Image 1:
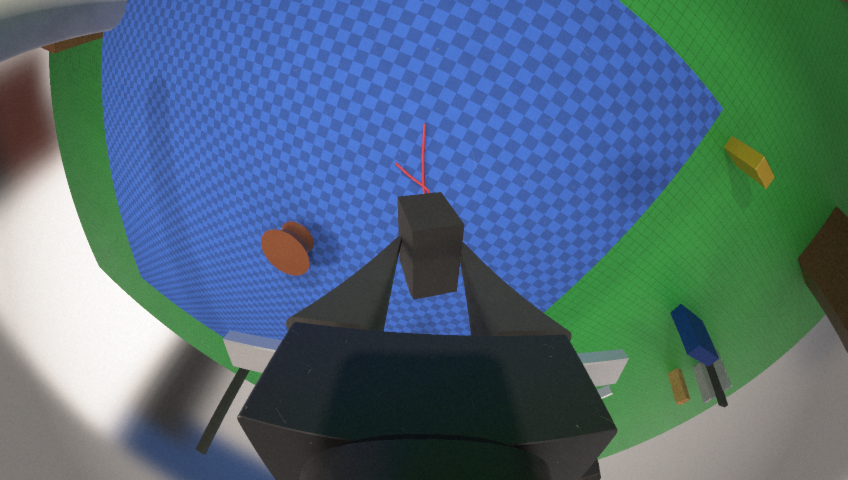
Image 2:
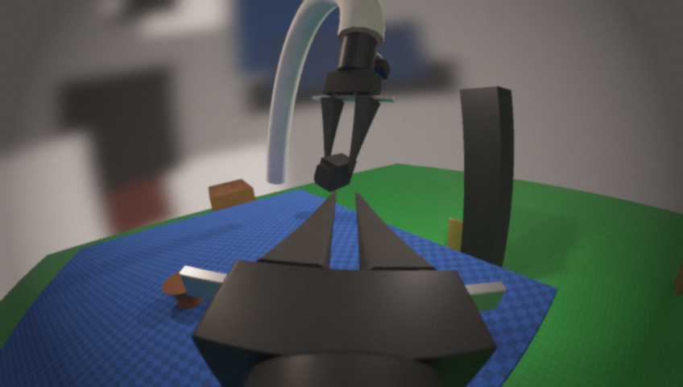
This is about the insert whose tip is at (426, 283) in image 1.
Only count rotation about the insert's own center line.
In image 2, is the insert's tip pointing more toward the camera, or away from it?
toward
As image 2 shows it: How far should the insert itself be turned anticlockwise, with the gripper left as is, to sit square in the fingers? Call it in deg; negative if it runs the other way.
17.1
